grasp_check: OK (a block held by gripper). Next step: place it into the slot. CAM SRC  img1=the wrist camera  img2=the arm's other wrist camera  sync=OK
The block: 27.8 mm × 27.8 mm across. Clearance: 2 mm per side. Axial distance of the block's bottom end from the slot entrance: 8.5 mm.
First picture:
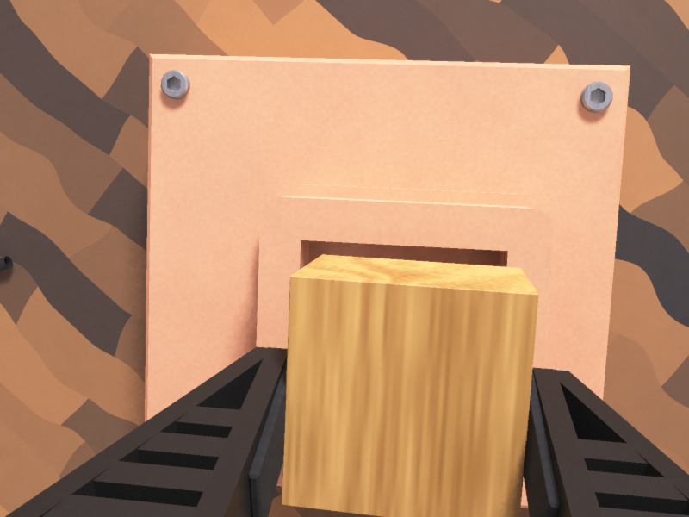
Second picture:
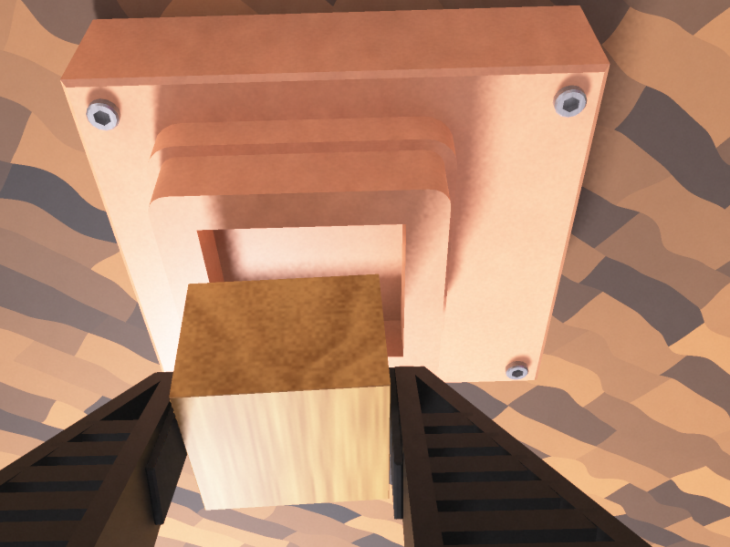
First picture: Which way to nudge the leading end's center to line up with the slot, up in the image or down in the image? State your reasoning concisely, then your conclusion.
Leading end at (413,356), slot at (397,346)
Gap along the axis ≈ 8.5 mm
Pushed straight in, it lands at (413,343)
Its miss has a component of 3.9 px up in the image
Scale that way ≈ 6.3 px/mm
Offset = 3.9 / 6.3 = 0.6 mm
Answer: Down
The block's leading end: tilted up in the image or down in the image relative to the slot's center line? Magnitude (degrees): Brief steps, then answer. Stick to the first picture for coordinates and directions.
Leading end at (413,356)
20 mm back along its center line: (404,402)
If it were straight, that would be at (411,399)
The difference has a component of 3.5 px down in the image
At about 8.47 px/mm, that's 3.5 / 8.47 = 0.4 mm
Its rear end leans asin(0.4 / 20) = 1° that way, so its leading end points up in the image
Answer: 1 deg up
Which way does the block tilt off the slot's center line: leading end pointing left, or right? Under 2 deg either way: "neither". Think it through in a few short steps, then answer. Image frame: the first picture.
Leading end at (413,356)
20 mm back along its center line: (404,402)
If it were straight, that would be at (411,399)
The difference has a component of 7.6 px left
At about 8.73 px/mm, that's 7.6 / 8.73 = 0.9 mm
Its rear end leans asin(0.9 / 20) = 3° that way, so its leading end points right
Answer: Right
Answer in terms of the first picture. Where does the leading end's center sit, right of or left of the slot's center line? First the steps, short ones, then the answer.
Leading end at (413,356), slot at (397,346)
Gap along the axis ≈ 8.5 mm
Pushed straight in, it lands at (413,343)
Its miss has a component of 16.3 px right
Scale that way ≈ 6.44 px/mm
Offset = 16.3 / 6.44 = 2.5 mm
Answer: Right
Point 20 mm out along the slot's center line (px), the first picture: (392,383)
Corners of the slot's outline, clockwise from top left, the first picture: (300,240), (507,250), (494,453), (293,437)
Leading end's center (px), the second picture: (291,341)
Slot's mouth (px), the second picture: (309,299)
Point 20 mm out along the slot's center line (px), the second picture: (304,398)
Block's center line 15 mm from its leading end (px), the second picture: (290,419)
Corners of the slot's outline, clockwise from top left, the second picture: (196,230), (406,224), (403,356), (228,361)
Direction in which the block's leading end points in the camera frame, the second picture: [-0.06, -0.68, 0.73]
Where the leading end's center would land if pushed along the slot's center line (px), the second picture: (294,302)
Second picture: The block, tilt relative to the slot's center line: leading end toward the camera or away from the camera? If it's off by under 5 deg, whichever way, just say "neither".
neither
